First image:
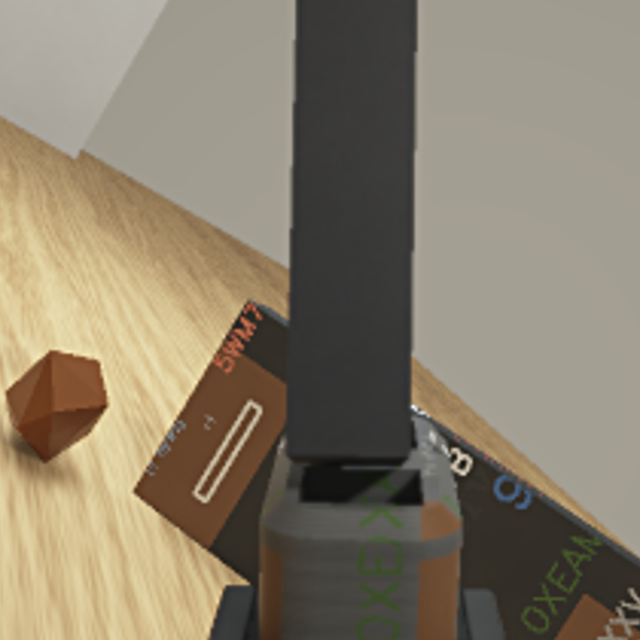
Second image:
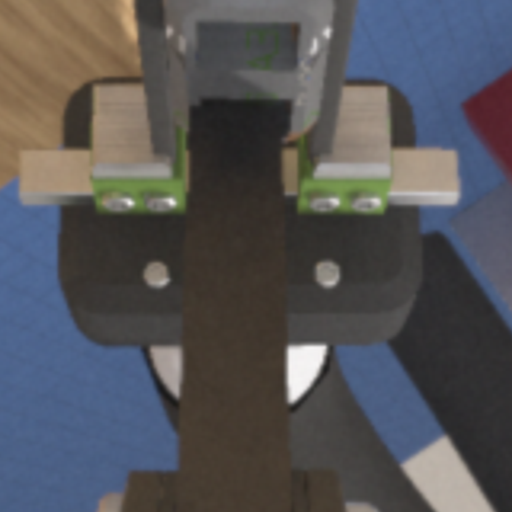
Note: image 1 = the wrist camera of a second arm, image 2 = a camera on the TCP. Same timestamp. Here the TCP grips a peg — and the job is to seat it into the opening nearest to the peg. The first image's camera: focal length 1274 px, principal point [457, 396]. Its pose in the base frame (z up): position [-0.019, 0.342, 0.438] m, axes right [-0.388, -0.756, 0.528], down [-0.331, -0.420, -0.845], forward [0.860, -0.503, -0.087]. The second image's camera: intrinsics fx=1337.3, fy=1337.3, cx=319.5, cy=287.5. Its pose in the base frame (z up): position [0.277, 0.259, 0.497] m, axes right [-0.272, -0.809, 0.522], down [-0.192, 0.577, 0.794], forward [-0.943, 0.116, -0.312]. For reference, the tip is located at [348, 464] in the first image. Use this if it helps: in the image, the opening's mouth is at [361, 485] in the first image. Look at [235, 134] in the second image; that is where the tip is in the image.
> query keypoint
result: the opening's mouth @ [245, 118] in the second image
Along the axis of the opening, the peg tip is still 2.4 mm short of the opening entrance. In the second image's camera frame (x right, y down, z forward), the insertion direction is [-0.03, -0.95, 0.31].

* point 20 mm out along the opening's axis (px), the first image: [367, 304]
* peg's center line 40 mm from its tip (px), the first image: [355, 104]
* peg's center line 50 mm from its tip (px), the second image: [234, 434]
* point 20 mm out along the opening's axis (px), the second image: [247, 248]
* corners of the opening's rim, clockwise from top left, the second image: [199, 98], [293, 98], [289, 138], [201, 137]
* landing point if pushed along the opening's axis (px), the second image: [235, 119]
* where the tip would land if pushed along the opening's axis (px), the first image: [348, 485]
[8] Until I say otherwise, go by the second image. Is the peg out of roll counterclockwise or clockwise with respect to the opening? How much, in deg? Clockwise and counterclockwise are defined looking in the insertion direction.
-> 0°
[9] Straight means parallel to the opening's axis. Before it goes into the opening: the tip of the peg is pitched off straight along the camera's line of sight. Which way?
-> Away from the lens
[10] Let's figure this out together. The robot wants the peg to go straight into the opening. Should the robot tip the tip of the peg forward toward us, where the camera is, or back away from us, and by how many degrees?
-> Forward toward us, 19 degrees.
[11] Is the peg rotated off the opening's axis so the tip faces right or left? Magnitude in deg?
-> 0°
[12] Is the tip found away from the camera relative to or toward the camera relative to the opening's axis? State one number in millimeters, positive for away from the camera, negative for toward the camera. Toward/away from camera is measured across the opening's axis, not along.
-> 0
